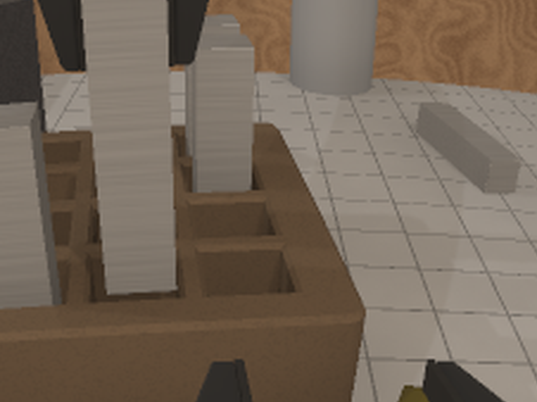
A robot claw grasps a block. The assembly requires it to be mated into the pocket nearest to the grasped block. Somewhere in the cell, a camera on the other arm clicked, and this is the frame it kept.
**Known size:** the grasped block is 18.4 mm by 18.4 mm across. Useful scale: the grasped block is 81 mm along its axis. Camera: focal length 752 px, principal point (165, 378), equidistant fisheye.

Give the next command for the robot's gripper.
It's lined up and straight, so push it straight in.
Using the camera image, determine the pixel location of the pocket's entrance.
(133, 273)
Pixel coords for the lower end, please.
(140, 274)
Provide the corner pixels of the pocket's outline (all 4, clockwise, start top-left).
(91, 253), (174, 249), (180, 295), (88, 300)
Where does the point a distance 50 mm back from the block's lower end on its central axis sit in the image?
(130, 100)
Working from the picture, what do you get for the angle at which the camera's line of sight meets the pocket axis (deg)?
58°
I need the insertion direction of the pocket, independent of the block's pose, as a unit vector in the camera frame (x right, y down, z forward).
[0.03, 0.77, 0.64]
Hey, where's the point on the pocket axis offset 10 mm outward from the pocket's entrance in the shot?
(131, 241)
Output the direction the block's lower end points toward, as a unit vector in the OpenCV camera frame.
[0.03, 0.76, 0.65]
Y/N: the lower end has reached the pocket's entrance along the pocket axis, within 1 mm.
Yes
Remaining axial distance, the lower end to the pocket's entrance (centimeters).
0.03 cm
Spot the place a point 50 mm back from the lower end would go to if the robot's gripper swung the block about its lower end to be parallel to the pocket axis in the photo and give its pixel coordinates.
(131, 100)
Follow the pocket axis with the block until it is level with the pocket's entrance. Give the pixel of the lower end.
(140, 275)
